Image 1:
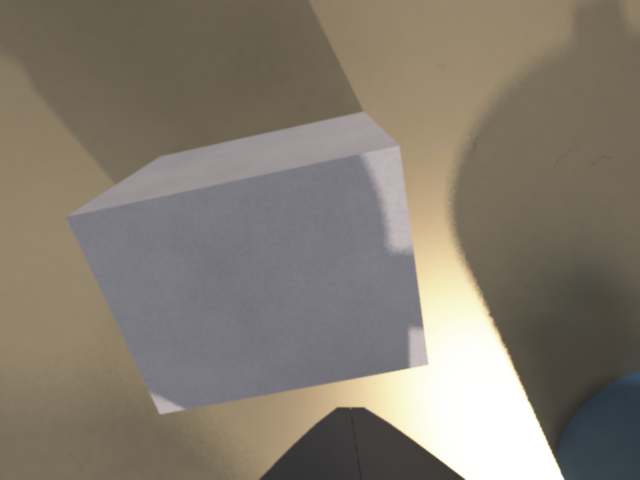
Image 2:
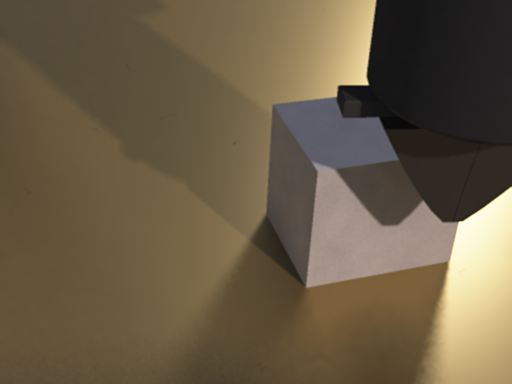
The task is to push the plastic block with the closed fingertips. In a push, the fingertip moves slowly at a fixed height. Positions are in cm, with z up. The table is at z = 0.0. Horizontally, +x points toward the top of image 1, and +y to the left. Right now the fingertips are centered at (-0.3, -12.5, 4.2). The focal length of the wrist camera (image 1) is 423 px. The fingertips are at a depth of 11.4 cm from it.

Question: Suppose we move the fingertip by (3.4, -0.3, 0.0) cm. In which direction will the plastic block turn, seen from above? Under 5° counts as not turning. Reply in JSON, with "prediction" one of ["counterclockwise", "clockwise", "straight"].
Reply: {"prediction": "counterclockwise"}

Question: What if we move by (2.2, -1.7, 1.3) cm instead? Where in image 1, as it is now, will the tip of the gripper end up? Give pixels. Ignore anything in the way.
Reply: (435, 384)

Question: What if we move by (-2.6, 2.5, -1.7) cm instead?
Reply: (267, 437)

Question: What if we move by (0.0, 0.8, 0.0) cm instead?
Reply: (320, 415)

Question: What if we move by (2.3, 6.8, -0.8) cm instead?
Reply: (90, 327)

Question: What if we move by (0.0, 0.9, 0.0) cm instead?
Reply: (315, 415)

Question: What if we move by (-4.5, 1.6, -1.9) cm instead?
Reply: (295, 471)
